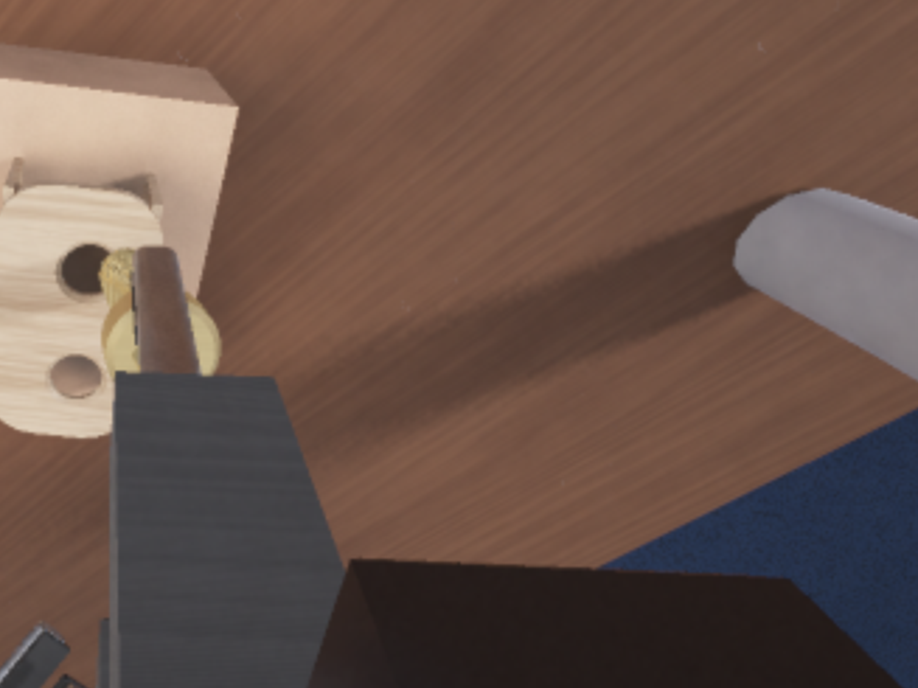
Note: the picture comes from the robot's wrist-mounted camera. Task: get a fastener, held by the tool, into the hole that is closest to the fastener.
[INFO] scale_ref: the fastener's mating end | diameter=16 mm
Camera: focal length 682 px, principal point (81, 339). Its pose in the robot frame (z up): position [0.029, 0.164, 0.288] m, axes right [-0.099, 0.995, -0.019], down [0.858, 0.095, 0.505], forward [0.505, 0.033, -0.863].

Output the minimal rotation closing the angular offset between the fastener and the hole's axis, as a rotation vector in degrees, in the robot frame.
[5, 8, 0]
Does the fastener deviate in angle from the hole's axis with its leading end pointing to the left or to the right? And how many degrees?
left, 6 deg
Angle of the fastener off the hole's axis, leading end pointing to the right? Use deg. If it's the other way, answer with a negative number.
-6
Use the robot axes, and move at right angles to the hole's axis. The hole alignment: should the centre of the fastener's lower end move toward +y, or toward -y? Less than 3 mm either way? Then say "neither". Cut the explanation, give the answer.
-y
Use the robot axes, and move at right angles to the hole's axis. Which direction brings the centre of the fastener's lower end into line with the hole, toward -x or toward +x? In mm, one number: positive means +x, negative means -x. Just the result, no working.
+2
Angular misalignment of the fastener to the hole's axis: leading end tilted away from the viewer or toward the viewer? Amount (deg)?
Can't tell exactly from this view: somewhere between 15 deg toward and 14 deg away. I'd look again from closer, or from another side.
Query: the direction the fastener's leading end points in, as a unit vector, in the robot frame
[0.14, -0.08, -0.99]
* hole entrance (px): (89, 273)
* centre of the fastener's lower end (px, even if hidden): (126, 273)
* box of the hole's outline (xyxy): [60, 246, 118, 299]
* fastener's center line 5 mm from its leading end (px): (128, 278)
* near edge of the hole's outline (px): (88, 246)
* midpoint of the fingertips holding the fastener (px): (148, 329)
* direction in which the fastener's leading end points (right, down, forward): [-0.08, -0.38, 0.92]
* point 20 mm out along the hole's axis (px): (89, 304)
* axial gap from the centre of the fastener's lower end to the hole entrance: 1 mm
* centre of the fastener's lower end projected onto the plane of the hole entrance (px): (125, 271)
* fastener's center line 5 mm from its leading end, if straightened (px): (126, 280)
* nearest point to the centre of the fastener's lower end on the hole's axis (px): (89, 275)
